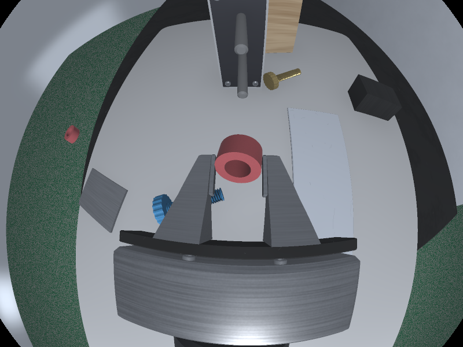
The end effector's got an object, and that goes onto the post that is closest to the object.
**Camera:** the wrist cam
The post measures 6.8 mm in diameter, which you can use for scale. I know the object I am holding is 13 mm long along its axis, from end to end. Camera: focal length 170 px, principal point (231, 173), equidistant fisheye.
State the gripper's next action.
Swing the object's rear end 7° right and 21° away from the camera, pivoting on its leading end. Shift the object 2.8 mm towards the camera. Then push it straight on.
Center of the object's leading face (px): (241, 150)
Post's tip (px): (242, 96)
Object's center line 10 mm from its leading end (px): (238, 164)
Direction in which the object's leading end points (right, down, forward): [0.17, -0.77, 0.61]
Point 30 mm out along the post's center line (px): (242, 136)
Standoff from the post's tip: 37.7 mm
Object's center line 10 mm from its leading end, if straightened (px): (240, 168)
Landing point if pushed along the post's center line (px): (241, 99)
